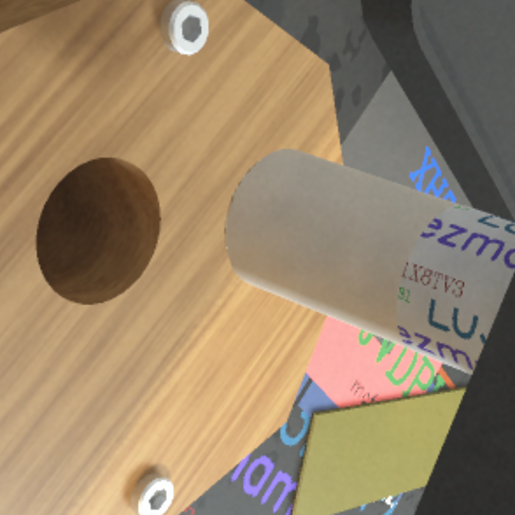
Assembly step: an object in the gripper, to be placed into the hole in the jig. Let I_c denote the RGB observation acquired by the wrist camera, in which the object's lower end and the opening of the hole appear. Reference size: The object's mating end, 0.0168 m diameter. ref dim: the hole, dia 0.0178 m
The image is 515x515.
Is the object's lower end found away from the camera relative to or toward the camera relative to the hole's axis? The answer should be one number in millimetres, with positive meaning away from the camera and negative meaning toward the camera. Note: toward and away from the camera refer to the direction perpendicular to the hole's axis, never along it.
+8

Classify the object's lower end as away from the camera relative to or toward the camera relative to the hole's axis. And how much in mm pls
8 mm away

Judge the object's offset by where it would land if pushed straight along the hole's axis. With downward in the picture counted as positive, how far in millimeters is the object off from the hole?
-8 mm

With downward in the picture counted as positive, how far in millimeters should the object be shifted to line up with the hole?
+8 mm

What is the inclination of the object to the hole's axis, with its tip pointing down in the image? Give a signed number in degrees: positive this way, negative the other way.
-1.4

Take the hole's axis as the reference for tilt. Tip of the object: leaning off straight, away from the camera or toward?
Toward

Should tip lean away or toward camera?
away
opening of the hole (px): (101, 232)
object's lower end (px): (270, 216)
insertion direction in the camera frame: [-0.85, -0.30, 0.43]
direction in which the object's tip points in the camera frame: [-0.86, -0.33, 0.39]

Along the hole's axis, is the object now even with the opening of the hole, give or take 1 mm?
no
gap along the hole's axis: 16 mm
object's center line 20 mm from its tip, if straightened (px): (405, 261)
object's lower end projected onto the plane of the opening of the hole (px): (175, 184)
